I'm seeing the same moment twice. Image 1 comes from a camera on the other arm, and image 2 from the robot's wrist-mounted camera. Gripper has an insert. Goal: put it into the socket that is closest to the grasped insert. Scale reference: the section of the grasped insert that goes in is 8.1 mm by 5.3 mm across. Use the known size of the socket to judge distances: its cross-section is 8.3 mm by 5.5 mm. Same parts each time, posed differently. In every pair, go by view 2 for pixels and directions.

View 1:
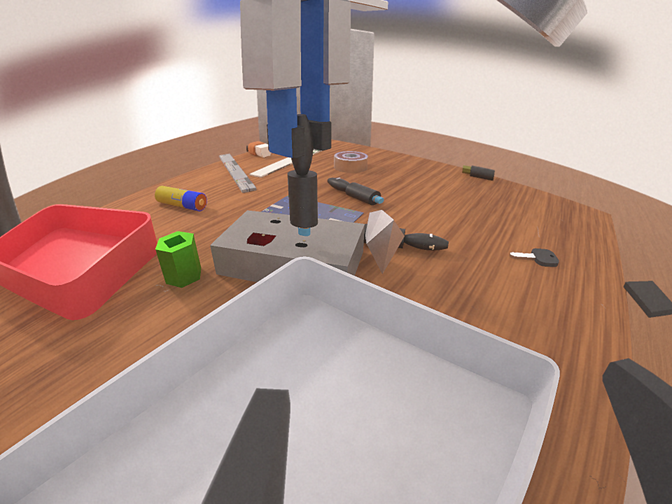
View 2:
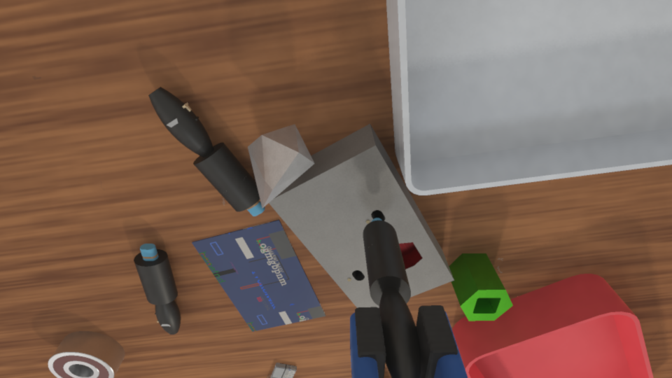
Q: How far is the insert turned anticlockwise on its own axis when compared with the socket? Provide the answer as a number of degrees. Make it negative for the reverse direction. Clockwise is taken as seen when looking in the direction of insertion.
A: -7

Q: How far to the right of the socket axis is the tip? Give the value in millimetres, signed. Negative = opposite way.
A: -0.9

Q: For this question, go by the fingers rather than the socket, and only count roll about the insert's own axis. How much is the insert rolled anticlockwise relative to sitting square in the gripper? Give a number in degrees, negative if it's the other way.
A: 22

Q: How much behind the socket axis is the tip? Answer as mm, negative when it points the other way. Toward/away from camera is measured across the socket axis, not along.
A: -2.2

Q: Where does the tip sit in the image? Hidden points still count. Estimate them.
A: [377, 224]

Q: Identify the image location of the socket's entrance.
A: [378, 216]

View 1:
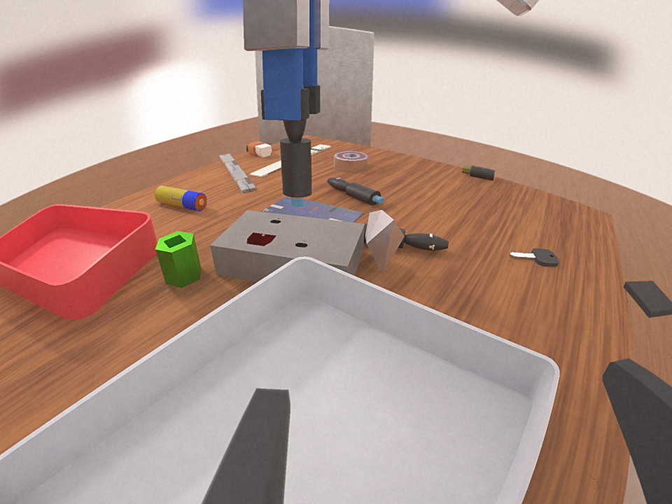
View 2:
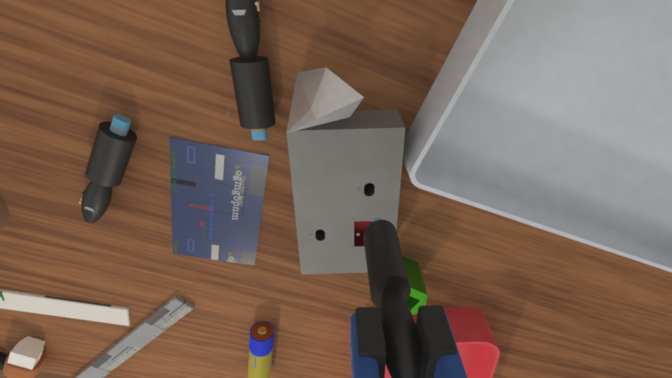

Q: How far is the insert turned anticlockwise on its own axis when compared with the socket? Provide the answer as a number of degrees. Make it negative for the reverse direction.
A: -4

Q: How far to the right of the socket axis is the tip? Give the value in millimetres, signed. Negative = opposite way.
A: 1.0

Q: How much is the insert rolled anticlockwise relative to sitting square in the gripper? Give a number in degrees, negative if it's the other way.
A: -4

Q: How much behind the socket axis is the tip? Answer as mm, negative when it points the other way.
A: 0.8

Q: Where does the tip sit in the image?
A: [377, 224]

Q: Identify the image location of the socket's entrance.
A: [369, 189]
